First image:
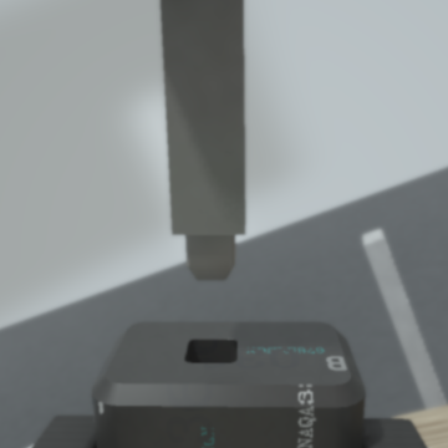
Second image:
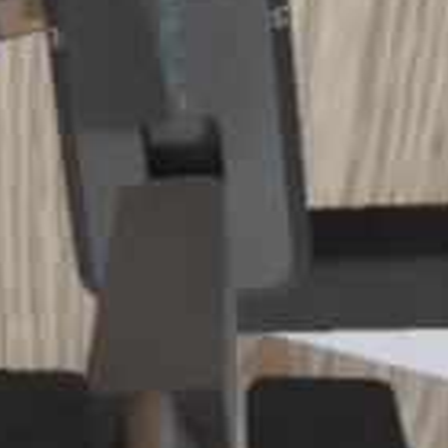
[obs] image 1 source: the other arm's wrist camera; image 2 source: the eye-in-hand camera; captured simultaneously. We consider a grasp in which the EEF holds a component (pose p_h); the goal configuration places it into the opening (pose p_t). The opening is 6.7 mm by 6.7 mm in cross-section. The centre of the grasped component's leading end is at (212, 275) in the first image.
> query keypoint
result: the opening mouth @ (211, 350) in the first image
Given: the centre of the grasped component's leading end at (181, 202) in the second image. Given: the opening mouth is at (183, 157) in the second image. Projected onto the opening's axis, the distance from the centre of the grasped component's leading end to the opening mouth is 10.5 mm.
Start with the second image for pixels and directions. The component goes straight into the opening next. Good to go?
Yes. It's lined up and straight, so slide it straight in.
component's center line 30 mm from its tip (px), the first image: (204, 16)
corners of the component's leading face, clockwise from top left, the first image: (198, 270), (227, 270), (226, 280), (196, 280)
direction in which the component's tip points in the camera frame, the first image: [0.02, 0.96, 0.29]
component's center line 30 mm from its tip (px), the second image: (164, 412)
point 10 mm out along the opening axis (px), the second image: (179, 204)
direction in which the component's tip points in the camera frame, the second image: [0.05, -0.23, 0.97]
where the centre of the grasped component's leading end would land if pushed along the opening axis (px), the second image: (185, 153)
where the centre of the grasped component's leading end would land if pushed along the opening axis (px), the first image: (214, 350)
